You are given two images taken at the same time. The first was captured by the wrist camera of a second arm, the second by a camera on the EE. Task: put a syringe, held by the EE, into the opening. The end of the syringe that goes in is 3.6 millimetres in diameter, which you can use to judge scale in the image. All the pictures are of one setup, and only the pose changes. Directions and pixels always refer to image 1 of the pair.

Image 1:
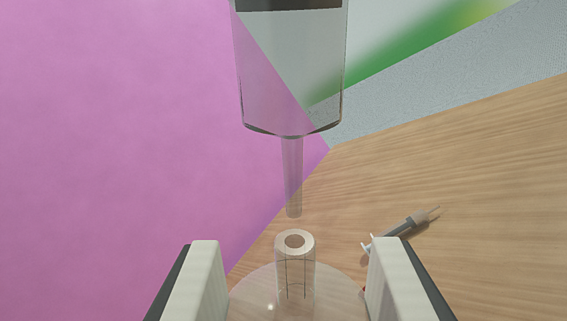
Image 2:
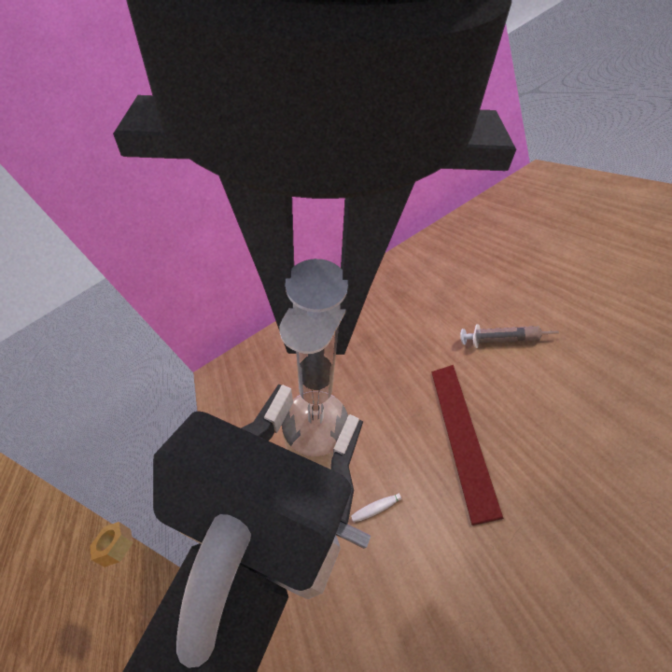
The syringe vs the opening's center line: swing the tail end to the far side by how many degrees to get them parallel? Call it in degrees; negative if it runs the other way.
0

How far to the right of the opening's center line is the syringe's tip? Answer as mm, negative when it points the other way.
0

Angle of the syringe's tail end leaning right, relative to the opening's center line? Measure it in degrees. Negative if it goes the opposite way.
0
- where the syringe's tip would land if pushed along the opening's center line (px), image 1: (294, 241)
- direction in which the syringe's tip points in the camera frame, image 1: [0.04, 0.89, 0.45]

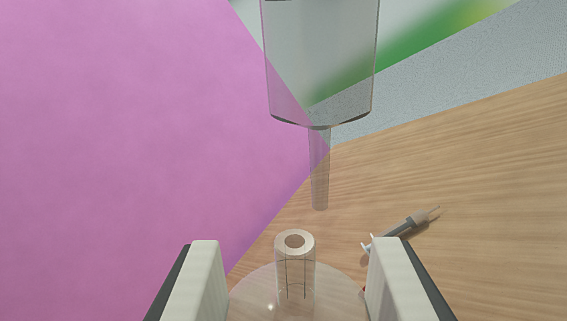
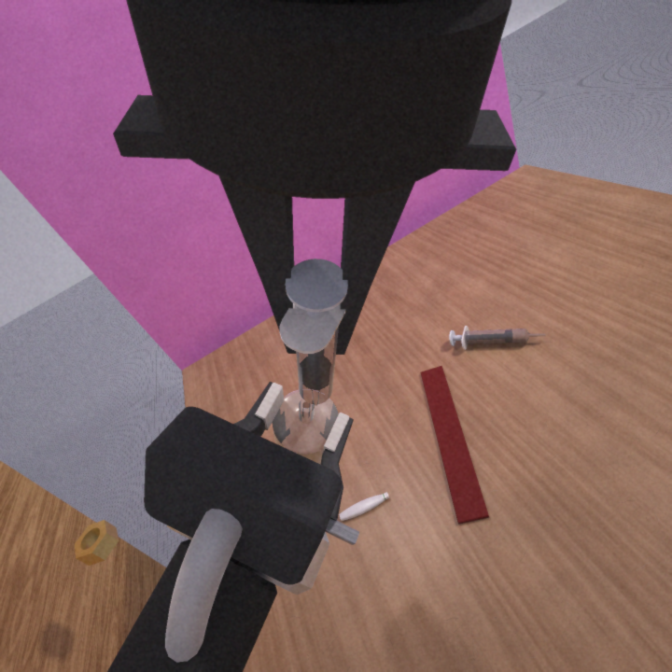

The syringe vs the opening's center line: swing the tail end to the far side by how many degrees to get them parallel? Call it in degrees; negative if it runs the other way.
1

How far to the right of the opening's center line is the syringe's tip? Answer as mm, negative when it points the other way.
5

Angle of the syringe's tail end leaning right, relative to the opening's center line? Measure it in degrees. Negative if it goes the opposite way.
-1
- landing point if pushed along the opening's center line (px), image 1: (319, 239)
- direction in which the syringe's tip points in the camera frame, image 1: [0.06, 0.89, 0.46]

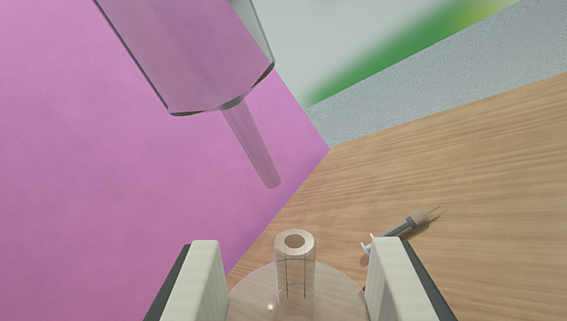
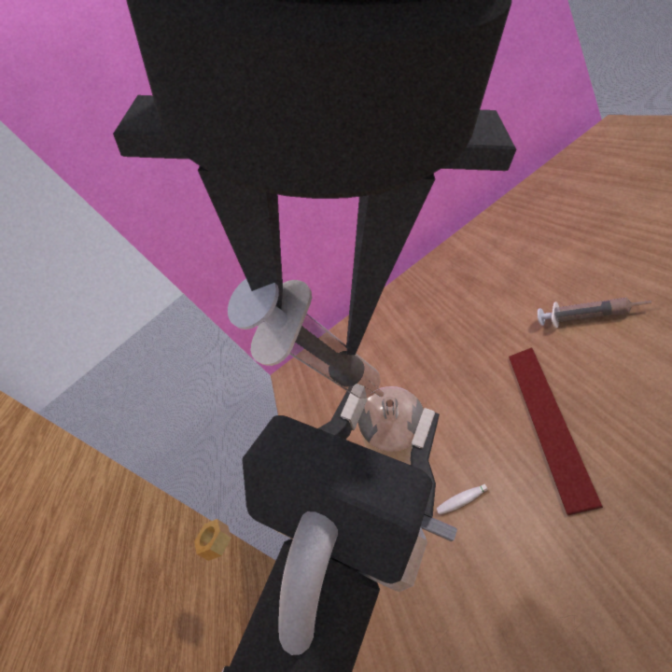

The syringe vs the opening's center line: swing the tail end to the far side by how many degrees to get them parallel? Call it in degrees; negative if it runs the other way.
10

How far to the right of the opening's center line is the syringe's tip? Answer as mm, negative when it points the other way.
-3

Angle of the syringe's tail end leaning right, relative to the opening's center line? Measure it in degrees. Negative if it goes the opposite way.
-19
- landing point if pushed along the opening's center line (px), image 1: (277, 247)
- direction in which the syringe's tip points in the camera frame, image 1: [0.35, 0.75, 0.56]

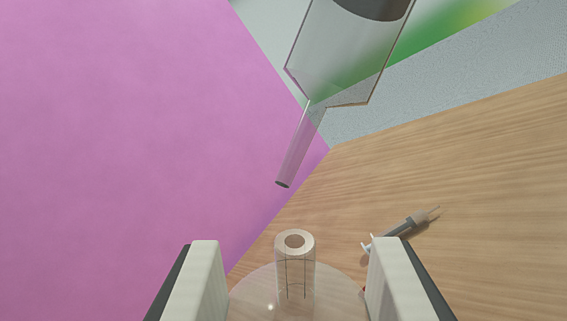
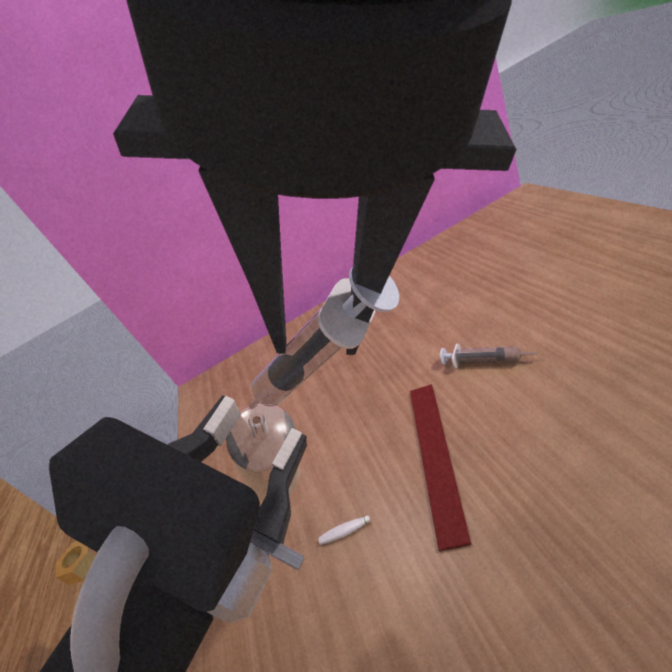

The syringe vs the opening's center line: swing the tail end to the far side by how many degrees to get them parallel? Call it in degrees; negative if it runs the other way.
-16

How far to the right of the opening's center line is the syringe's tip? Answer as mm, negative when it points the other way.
-2

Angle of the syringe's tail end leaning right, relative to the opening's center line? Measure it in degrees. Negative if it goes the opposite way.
25
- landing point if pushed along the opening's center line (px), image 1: (284, 236)
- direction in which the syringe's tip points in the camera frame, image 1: [-0.39, 0.90, 0.17]
